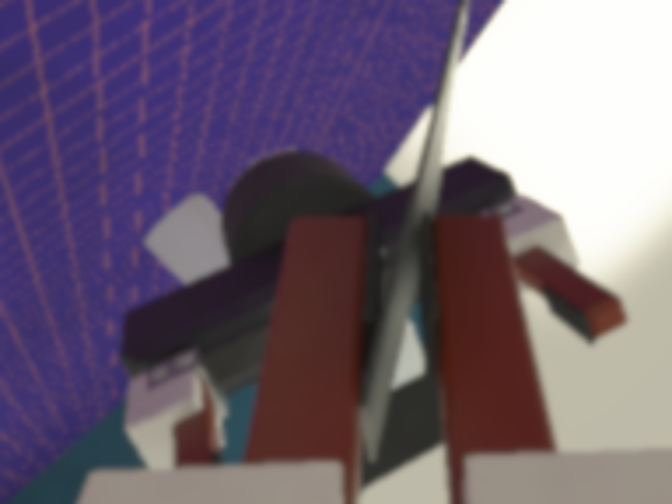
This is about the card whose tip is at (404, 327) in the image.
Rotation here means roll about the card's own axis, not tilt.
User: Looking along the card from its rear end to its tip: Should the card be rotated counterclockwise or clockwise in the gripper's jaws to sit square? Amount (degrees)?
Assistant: counterclockwise, 14 degrees
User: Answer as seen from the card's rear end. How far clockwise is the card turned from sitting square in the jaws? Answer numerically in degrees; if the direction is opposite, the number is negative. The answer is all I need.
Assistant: 14
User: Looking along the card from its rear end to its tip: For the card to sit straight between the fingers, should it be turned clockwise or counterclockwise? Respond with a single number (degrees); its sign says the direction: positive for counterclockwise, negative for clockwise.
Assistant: 14
